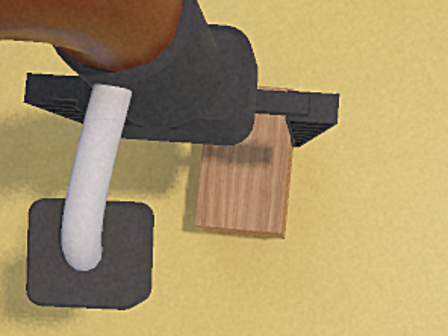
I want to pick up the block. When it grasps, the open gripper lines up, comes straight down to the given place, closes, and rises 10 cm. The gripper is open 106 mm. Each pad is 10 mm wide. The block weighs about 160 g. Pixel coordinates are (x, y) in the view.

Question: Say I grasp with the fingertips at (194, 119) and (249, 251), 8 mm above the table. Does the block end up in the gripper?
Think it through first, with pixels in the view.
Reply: Way in: clear.
The fingers overlap it by 37 mm from their tips.
They meet a corner or a slope.
That's too steep for friction to hold.
Answer: No
